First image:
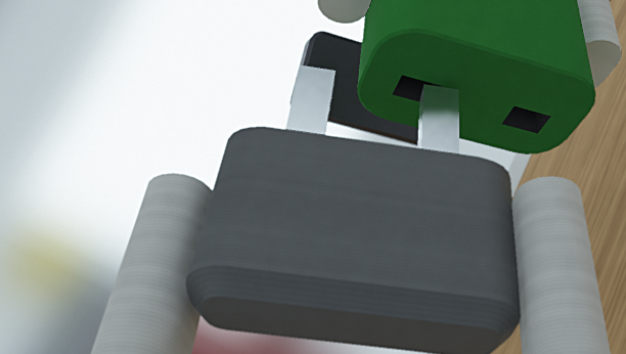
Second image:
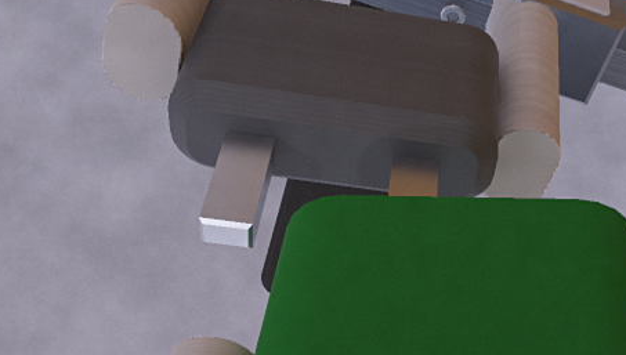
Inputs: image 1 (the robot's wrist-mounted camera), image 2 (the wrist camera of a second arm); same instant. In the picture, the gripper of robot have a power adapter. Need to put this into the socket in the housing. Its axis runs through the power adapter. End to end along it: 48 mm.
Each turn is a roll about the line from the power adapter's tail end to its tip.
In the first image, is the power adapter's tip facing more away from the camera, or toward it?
away
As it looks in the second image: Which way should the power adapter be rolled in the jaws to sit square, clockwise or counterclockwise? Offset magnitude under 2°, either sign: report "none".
clockwise
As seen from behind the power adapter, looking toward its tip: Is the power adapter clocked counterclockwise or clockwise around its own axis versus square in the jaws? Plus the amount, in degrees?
clockwise, 10°
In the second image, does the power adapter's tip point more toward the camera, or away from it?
toward
